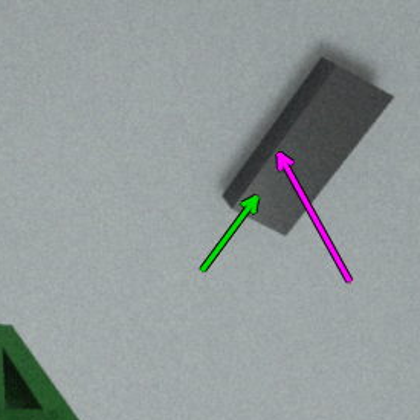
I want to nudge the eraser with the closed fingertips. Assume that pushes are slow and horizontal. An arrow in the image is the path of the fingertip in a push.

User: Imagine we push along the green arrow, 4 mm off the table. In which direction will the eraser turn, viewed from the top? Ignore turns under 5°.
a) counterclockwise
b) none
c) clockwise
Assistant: b
